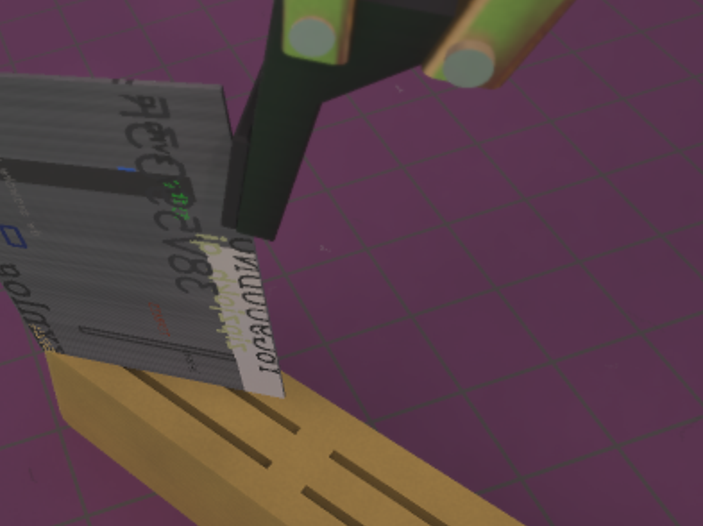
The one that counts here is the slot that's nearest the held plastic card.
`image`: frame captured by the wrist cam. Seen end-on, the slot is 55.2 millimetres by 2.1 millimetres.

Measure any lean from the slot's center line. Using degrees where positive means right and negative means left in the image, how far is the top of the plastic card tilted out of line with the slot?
-9.1°

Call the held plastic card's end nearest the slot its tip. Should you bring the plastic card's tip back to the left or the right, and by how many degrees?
The left, 9.1°

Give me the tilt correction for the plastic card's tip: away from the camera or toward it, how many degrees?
Toward the camera, 2.3°

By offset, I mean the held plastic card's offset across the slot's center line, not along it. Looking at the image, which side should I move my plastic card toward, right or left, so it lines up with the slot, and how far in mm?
Right, 2 mm

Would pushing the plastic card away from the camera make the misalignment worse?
No

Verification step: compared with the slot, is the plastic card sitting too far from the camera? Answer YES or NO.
NO

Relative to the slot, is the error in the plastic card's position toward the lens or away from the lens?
Toward the lens

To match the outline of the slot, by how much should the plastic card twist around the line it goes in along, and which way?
Clockwise, 21.5°.
